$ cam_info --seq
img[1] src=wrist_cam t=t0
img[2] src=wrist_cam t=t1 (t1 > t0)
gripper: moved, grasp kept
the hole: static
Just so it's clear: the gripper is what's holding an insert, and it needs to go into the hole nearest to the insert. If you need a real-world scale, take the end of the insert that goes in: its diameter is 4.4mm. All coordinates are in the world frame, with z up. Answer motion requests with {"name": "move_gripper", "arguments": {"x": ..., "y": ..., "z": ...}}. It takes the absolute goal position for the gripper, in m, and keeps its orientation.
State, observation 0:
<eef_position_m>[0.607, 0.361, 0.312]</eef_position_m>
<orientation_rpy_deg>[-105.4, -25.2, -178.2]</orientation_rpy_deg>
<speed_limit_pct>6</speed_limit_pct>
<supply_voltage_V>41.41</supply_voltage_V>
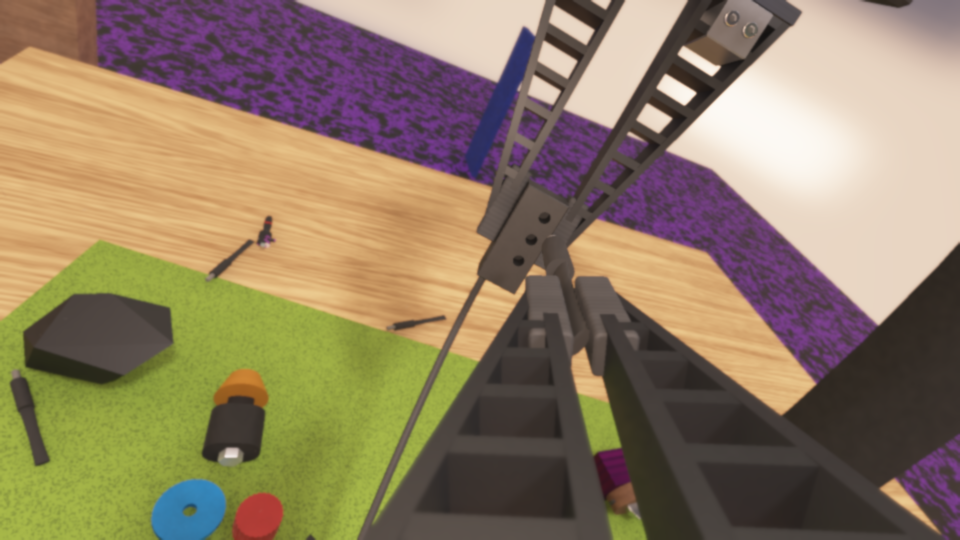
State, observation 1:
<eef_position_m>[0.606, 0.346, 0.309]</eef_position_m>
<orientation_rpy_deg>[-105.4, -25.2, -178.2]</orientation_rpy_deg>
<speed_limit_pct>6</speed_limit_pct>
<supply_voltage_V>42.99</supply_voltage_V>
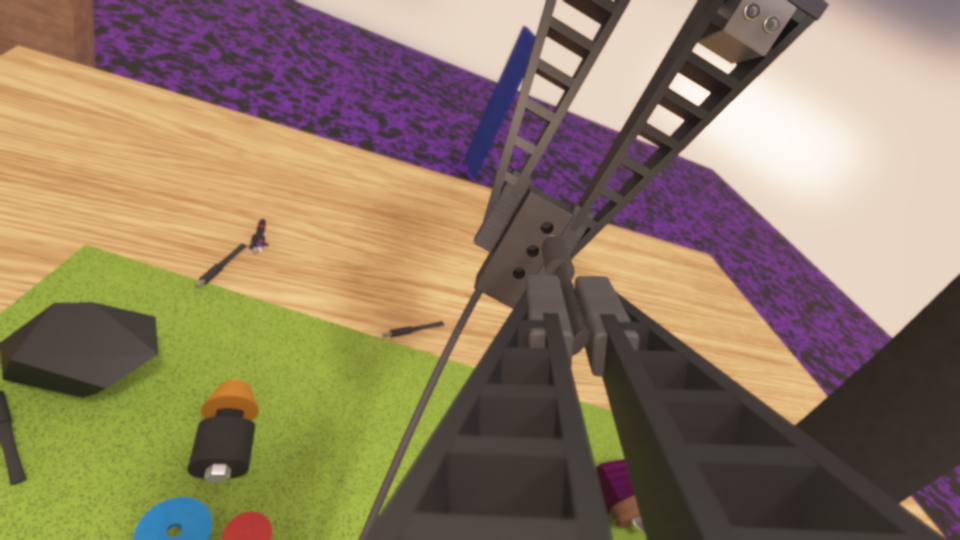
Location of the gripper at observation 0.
[0.607, 0.361, 0.312]
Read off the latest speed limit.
6%
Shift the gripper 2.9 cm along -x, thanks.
{"name": "move_gripper", "arguments": {"x": 0.577, "y": 0.346, "z": 0.309}}
